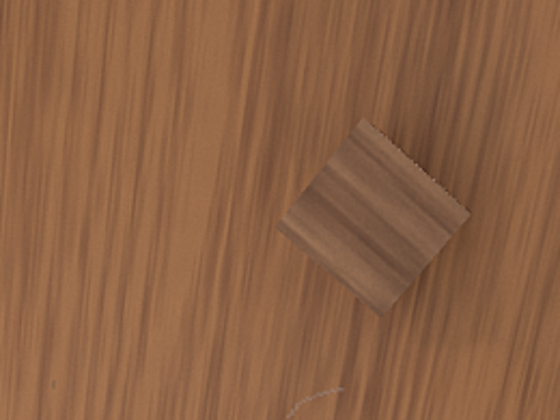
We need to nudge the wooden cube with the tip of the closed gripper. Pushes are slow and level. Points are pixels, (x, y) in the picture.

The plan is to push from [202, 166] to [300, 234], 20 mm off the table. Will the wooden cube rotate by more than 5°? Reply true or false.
true
